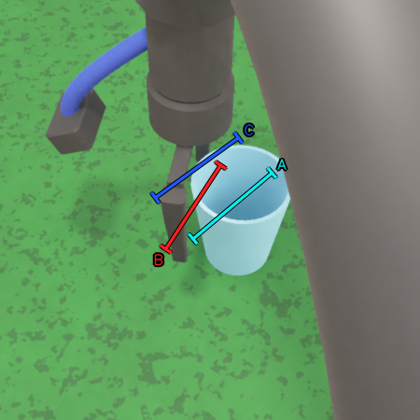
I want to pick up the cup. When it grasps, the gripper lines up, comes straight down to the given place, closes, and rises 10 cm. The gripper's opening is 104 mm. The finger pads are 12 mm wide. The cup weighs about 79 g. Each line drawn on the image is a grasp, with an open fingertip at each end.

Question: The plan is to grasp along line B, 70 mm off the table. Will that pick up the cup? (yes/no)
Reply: no
